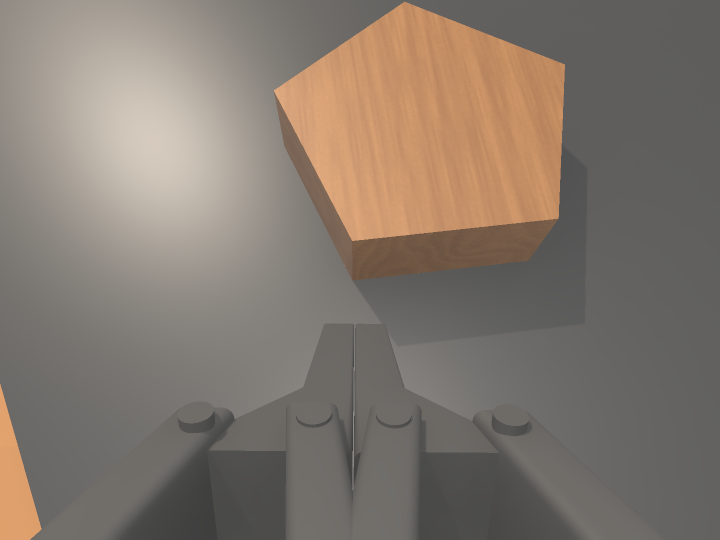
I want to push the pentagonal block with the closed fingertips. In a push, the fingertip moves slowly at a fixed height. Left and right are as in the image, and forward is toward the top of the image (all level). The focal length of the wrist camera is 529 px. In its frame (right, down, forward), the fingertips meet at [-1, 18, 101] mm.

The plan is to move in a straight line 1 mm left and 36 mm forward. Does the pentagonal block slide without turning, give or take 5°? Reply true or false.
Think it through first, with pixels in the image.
The push goes from [354, 364] to [350, 201].
In the image, it goes mostly up.
The center of mass is at [424, 143]. Projected to the push's height, it's at [426, 134].
The push's line passes left of the center of mass.
Pushing up, left of the center of mass, turns it clockwise.
Answer: false
